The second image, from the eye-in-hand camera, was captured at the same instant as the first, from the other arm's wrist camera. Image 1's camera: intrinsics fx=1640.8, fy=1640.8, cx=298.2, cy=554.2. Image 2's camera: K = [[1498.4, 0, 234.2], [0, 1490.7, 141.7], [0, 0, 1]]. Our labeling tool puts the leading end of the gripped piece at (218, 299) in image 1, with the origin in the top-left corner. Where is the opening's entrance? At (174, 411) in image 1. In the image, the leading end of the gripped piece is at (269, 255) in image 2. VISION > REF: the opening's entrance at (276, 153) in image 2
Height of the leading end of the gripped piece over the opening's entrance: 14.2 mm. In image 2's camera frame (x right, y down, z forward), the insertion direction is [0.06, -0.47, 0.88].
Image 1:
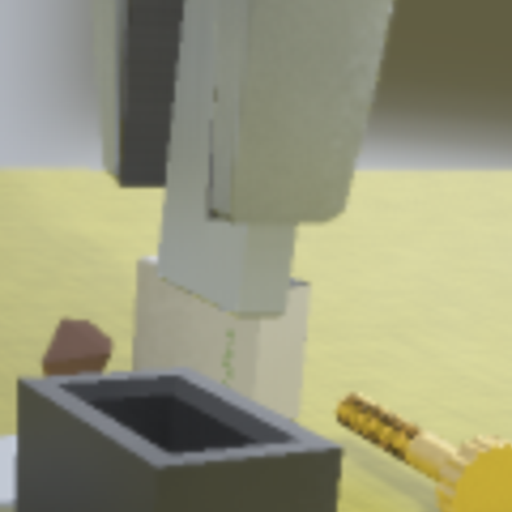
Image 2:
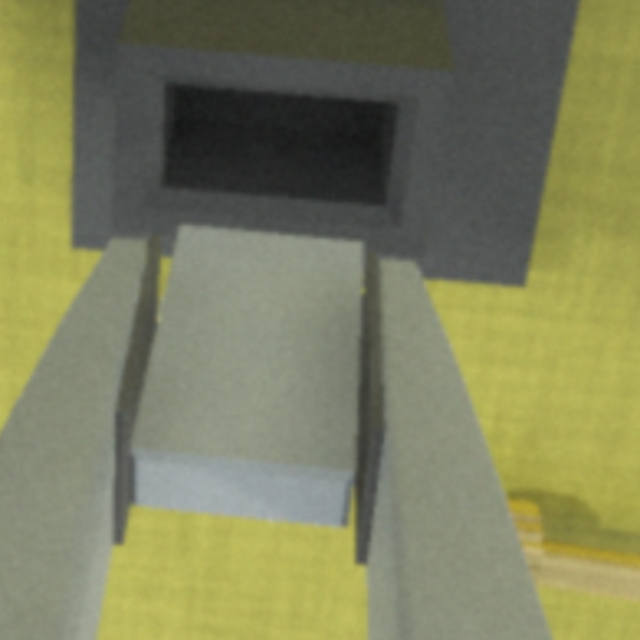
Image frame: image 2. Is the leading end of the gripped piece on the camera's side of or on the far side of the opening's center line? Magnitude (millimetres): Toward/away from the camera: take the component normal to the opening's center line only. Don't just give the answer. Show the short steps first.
Image 2: tip at (269, 255), opening at (276, 153)
Image 1: tip at (218, 299), opening at (174, 411)
Let g be the gap along the axis, d the offset away from image 2's camera, and s the offset to the right in image 2
s ≈ 0.1 mm
In image 2 it looks 11.5 mm out along the axis: 0.48 g + 0.88 d = 11.5
In image 1 it looks 14.4 mm out along the axis: 0.96 g + 0.14 d + 0.24 s = 14.4
Solving: g = 14.2 mm, d = 5.3 mm
Answer: 5.3 mm to the far side
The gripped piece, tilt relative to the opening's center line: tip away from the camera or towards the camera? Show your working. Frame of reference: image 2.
If it were straight, the gripped piece would be seen about 33° from end-on
It's seen about 35° from end-on
Its back end leans 35 - 33 = 2° away from the camera, so its tip points towards the camera
Answer: Towards
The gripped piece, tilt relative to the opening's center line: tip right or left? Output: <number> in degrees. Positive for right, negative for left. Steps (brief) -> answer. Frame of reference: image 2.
Tip at (269, 255)
30 mm back along its center line: (247, 433)
If it were straight, that would be at (257, 425)
The difference has a component of 10.1 px left
At about 10.51 px/mm, that's 10.1 / 10.51 = 1.0 mm
Its back end leans asin(1.0 / 30) = 2° that way, so its tip points right
Answer: 2
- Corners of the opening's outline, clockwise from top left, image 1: (75, 386), (172, 379), (280, 437), (176, 448)
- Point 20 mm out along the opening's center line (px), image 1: (183, 254)
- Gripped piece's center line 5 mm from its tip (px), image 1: (222, 259)
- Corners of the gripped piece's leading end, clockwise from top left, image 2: (187, 227), (356, 243), (351, 283), (185, 267)
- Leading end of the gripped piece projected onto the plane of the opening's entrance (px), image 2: (274, 192)
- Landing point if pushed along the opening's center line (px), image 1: (210, 408)
